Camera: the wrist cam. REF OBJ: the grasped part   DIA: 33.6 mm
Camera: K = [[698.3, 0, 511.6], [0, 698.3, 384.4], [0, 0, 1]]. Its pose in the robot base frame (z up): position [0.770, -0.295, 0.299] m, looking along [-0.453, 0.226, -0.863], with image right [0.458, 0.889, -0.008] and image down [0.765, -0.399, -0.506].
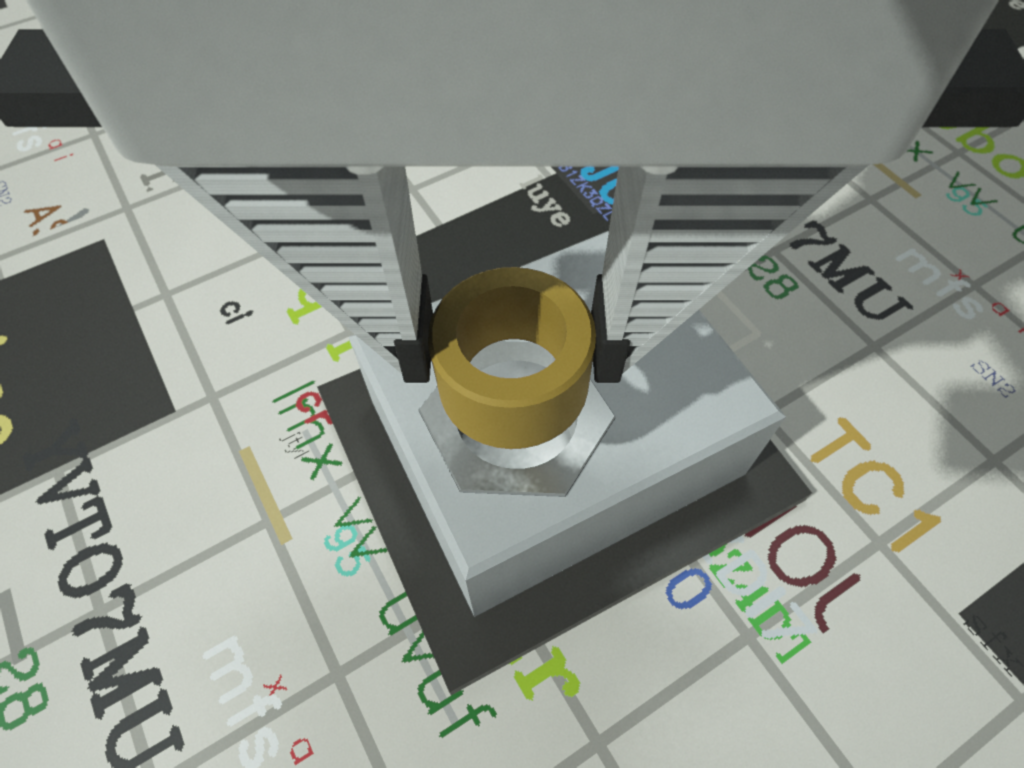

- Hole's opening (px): (516, 412)
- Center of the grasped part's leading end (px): (513, 380)
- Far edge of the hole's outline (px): (516, 360)
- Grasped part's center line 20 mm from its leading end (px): (511, 330)
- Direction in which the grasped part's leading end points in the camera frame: [0.02, 0.49, 0.87]
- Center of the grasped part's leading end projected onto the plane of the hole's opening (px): (514, 450)
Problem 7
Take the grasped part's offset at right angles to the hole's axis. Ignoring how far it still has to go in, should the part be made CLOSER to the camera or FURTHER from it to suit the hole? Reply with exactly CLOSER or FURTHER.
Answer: FURTHER
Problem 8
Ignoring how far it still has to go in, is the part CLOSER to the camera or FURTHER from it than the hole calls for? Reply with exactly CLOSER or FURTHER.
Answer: CLOSER
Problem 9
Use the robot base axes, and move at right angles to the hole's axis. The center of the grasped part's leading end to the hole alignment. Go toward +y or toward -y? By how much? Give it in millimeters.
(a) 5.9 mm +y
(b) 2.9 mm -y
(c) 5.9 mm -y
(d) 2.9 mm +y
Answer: a
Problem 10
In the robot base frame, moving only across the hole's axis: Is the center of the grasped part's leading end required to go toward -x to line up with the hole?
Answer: Yes
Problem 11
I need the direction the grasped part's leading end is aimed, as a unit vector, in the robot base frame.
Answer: [-0.01, 0.02, -1.00]
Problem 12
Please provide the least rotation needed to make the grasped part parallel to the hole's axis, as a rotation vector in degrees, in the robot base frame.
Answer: [-1, 0, 0]
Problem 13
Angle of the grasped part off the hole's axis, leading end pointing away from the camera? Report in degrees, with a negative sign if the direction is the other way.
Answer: 1
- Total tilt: 1°
